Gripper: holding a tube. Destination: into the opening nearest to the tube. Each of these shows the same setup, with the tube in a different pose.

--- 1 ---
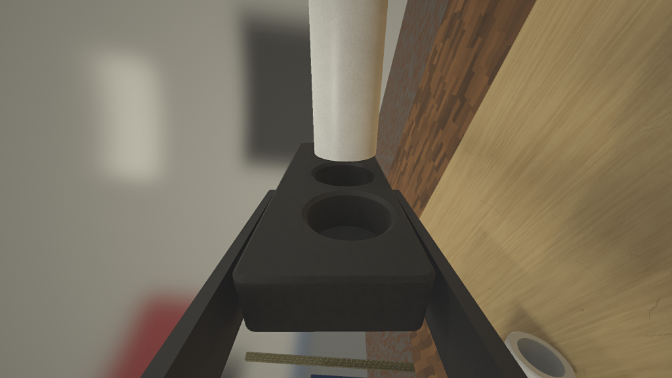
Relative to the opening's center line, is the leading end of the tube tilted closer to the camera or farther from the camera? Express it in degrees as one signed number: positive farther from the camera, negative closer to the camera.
0
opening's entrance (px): (344, 172)
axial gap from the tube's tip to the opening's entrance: 12.6 mm

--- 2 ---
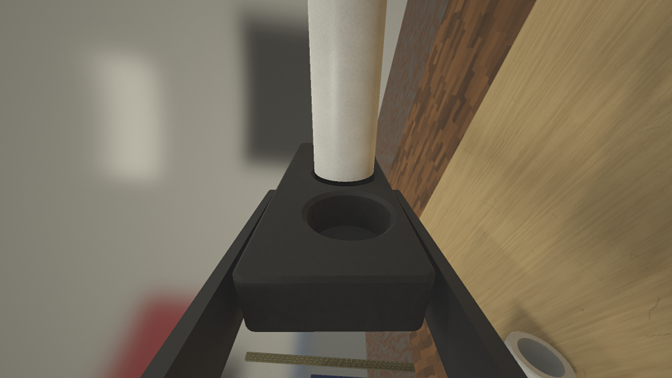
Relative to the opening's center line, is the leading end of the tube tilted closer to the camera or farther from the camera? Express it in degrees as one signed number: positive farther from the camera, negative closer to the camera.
0
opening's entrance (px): (344, 172)
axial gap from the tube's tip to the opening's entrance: 1.6 mm

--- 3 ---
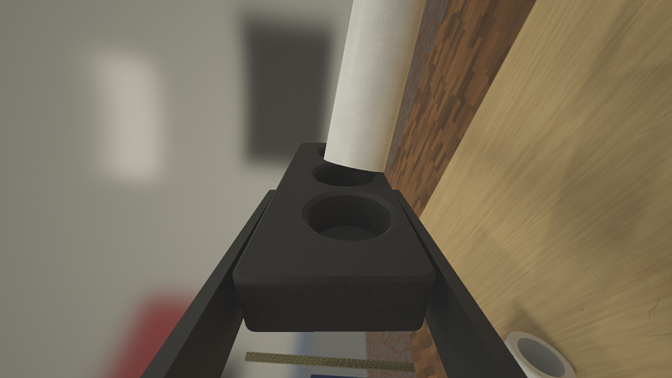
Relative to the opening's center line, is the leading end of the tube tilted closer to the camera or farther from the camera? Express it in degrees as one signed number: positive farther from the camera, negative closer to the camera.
-14
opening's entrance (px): (344, 172)
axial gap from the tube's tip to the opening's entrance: 6.0 mm

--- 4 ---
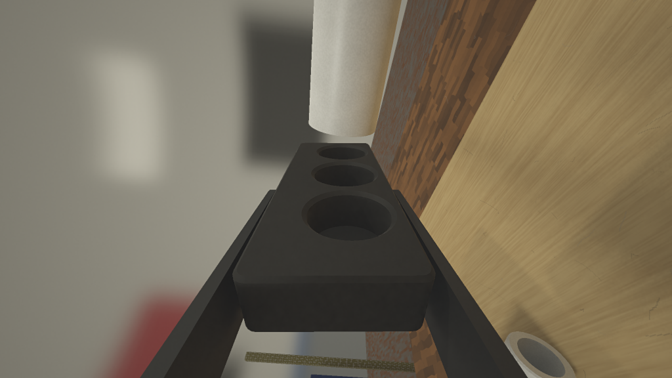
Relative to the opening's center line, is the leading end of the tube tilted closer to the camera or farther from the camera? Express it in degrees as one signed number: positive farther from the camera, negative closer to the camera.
+6
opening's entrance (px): (344, 172)
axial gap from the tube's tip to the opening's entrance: 28.1 mm

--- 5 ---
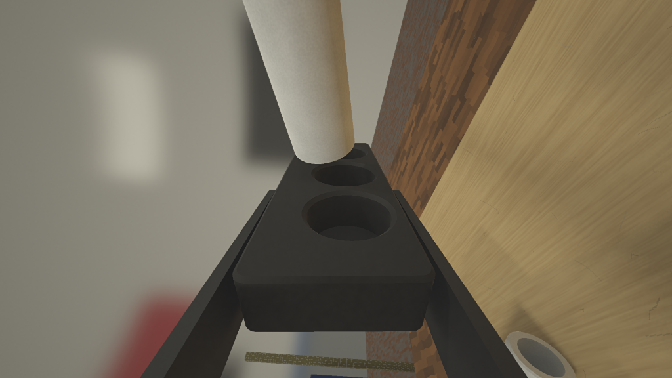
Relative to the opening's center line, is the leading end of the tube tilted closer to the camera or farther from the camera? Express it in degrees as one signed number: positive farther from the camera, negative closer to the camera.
+20
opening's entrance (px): (344, 172)
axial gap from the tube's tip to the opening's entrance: 16.5 mm
